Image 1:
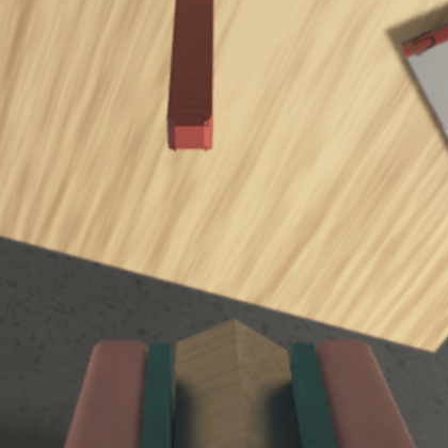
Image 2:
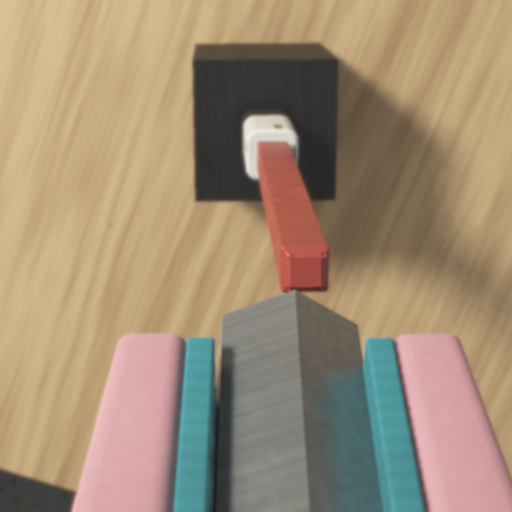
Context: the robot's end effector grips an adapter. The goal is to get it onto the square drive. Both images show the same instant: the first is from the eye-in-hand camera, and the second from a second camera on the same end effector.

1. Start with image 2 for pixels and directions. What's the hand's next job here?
Tilt the adapter's tail end 6° right and 18° towards the camera, pivoting on its leading end. Roll it 25° clockwise, as seen from its tail end. Shift the adapter 3.9 mm right and 6.1 mm away from the camera. Then push it straight on.
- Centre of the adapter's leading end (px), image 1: (228, 372)
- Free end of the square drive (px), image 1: (189, 137)
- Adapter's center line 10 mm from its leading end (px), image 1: (232, 427)
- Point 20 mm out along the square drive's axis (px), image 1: (185, 240)
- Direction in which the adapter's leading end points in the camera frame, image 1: [0.06, -0.33, 0.94]
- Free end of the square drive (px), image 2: (305, 272)
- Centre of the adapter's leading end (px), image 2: (285, 346)
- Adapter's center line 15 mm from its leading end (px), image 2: (292, 477)
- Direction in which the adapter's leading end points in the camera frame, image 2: [0.00, -0.55, 0.83]
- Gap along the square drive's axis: 35.7 mm
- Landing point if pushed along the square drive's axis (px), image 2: (265, 235)
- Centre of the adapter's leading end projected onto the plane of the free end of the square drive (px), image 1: (227, 165)
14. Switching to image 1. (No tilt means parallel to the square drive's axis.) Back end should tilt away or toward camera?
away
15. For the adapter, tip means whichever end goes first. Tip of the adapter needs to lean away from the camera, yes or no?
No
